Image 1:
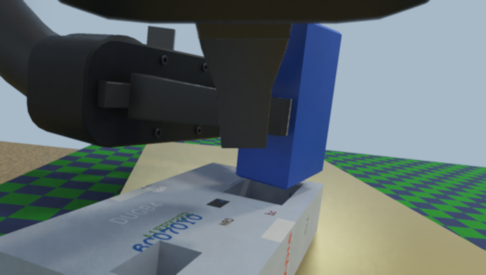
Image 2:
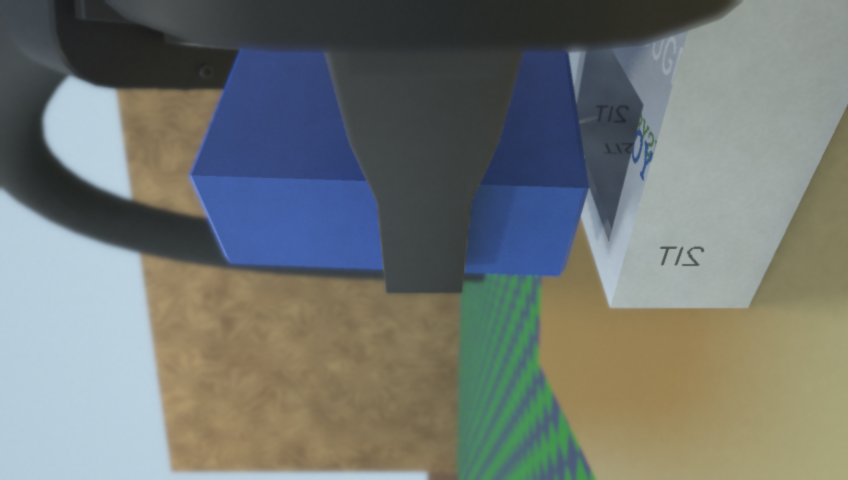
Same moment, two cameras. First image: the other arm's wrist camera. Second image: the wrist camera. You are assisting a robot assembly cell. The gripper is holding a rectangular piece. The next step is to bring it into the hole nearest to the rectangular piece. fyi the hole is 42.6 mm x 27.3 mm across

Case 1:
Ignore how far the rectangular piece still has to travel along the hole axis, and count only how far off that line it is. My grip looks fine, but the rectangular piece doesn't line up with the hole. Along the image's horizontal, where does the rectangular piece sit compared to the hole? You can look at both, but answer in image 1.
To the right of it.

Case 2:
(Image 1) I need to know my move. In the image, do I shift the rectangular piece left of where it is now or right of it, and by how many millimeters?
Left of it, 7.3 mm

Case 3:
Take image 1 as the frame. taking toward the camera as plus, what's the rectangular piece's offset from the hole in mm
-3.9 mm

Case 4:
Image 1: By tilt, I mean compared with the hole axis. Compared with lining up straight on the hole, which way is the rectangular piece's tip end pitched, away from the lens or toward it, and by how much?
Away from the lens, 3.3°
